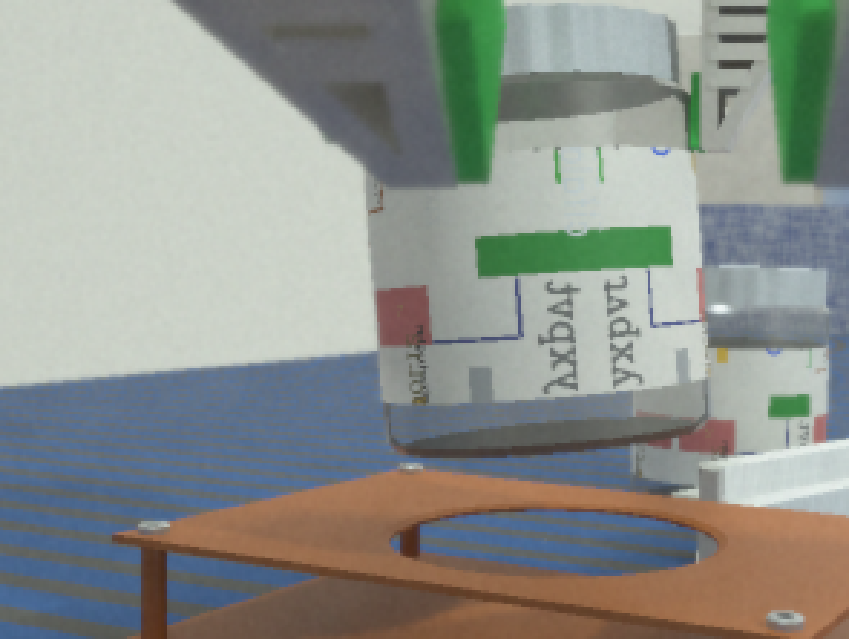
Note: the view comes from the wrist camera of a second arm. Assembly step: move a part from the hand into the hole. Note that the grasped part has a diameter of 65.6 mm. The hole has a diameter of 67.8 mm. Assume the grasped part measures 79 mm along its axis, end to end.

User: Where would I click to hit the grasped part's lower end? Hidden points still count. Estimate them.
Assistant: (551, 436)
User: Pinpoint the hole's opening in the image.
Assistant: (555, 535)
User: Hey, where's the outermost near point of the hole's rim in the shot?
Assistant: (555, 574)
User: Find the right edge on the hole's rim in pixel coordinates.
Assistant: (717, 536)
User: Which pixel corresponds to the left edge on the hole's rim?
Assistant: (391, 533)
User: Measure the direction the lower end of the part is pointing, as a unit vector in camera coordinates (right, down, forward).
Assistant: [0.07, 1.00, 0.05]
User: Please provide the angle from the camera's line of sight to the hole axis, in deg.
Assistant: 78
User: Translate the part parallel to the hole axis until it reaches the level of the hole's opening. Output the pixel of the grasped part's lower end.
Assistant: (548, 541)
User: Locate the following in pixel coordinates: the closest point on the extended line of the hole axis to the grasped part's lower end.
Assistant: (557, 431)
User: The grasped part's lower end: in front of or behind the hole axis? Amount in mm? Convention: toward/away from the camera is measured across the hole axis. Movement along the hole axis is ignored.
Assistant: Can't tell exactly from this view: probably between 13.0 mm in front and 1.0 mm in front. I'd look again from closer, or from another side.
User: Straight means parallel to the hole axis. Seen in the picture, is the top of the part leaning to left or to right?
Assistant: left
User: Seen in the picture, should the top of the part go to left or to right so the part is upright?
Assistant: right
